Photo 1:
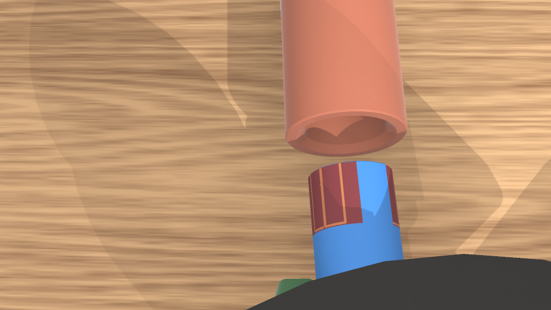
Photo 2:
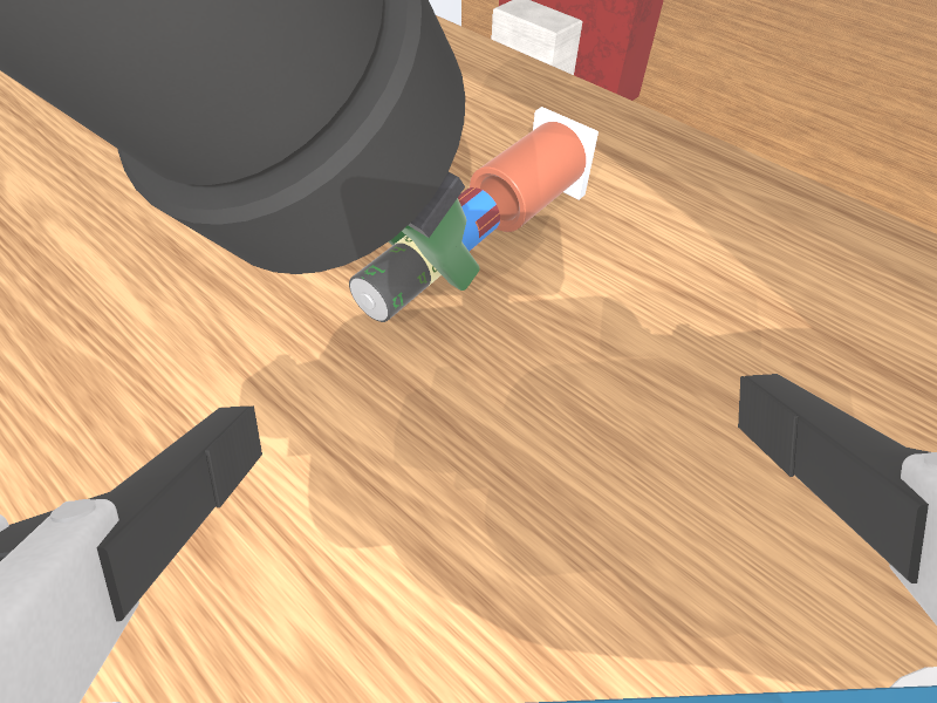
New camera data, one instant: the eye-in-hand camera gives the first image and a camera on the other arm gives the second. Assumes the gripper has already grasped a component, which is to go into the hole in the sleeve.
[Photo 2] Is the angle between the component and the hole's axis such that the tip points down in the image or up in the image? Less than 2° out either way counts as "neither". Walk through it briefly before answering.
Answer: Tip at [481, 209]
50 mm back along its center line: [404, 271]
If it were straight, that would be at [401, 269]
The difference has a component of 2.9 px down in the image
At about 2.59 px/mm, that's 2.9 / 2.59 = 1.1 mm
Its rear end leans asin(1.1 / 50) = 1° that way, so its tip points up in the image
Final answer: neither

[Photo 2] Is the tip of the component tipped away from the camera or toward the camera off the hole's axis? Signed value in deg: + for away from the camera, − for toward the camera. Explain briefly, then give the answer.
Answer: If it were straight, the component would be seen about 51° from end-on
It's seen about 50° from end-on
Its rear end leans 51 - 50 = 1° toward the camera, so its tip points away from the camera
Final answer: 1

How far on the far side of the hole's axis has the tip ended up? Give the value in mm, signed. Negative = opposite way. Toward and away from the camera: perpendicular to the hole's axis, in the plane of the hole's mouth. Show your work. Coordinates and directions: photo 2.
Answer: Photo 2: tip at [481, 209], hole at [496, 200]
Photo 1: tip at [349, 174], hole at [346, 136]
Let g be the gap along the axis, d the offset away from photo 2's camera, and s the offset downward in photo 2
s ≈ -1.2 mm
In photo 2 it looks 7.4 mm out along the axis: 0.76 g + 0.65 d = 7.4
In photo 1 it looks 0.2 mm across the axis (right is positive): -0.68 d + 0.73 s = 0.2
Solving: g = 11.1 mm, d = -1.6 mm
Final answer: -1.6
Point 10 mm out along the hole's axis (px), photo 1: [348, 172]
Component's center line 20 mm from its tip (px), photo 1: [358, 253]
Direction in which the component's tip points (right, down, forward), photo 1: [-0.06, -0.93, 0.35]
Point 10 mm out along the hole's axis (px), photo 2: [482, 211]
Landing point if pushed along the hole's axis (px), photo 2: [496, 197]
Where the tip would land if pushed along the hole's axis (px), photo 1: [346, 133]

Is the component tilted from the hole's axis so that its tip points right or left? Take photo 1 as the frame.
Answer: Left

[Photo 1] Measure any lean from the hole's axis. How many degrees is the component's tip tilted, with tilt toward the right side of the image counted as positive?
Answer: -2°
